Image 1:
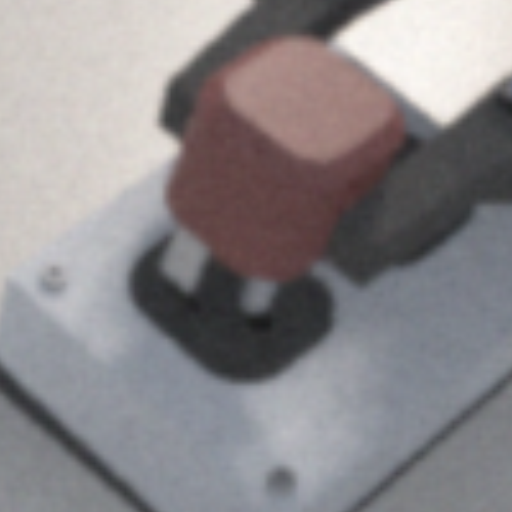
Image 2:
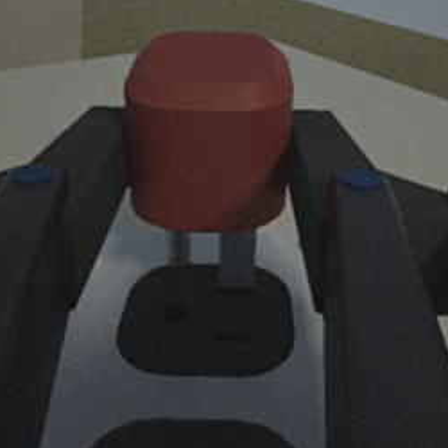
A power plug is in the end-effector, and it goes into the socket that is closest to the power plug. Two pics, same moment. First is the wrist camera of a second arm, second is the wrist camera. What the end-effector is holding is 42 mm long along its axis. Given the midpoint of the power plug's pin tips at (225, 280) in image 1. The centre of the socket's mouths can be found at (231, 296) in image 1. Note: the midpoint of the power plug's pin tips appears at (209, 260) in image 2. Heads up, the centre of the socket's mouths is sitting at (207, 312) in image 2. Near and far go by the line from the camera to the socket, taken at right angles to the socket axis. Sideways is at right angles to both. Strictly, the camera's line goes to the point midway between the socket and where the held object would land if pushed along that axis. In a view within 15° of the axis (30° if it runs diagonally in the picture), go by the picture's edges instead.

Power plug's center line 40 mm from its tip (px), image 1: (304, 108)
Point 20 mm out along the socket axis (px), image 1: (260, 224)
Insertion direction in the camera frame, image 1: [-0.05, 0.53, 0.85]
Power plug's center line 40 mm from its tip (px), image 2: (210, 67)
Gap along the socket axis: 8.2 mm
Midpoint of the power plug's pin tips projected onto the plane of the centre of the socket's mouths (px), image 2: (209, 297)
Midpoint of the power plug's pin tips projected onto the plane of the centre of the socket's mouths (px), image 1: (214, 309)
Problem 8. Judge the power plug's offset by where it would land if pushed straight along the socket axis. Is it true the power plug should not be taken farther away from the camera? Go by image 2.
Yes
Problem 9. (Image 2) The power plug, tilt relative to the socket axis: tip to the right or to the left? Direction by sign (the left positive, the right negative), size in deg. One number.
0
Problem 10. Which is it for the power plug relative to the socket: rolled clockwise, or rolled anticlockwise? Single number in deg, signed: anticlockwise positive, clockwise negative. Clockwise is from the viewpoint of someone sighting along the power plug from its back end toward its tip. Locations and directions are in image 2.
1
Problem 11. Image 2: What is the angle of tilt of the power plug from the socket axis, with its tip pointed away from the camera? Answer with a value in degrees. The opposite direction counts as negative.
6
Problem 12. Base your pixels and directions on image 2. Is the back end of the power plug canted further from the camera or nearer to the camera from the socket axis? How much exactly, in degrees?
Nearer, 6 deg
